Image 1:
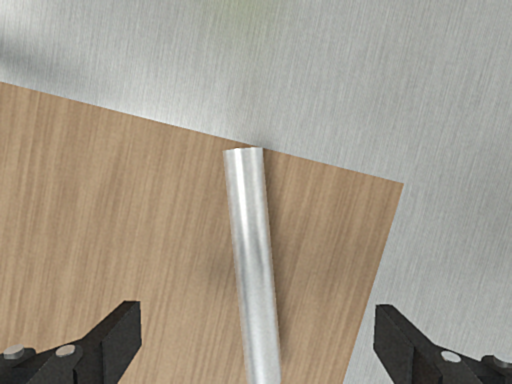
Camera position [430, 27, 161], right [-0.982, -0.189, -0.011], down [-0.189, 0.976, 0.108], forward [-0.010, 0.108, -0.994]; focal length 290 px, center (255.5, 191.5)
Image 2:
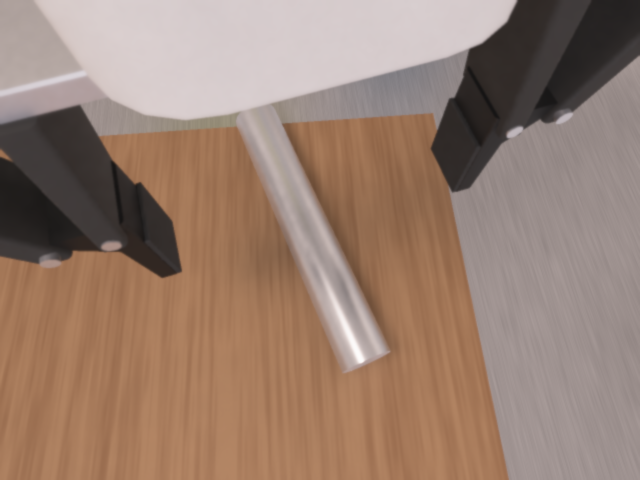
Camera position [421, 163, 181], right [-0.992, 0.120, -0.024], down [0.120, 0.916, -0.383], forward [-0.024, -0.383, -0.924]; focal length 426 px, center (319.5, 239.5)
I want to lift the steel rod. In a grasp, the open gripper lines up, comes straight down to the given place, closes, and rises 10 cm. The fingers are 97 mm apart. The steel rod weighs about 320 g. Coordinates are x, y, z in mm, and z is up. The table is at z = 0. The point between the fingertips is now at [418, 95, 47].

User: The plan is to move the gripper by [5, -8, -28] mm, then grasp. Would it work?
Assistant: No.
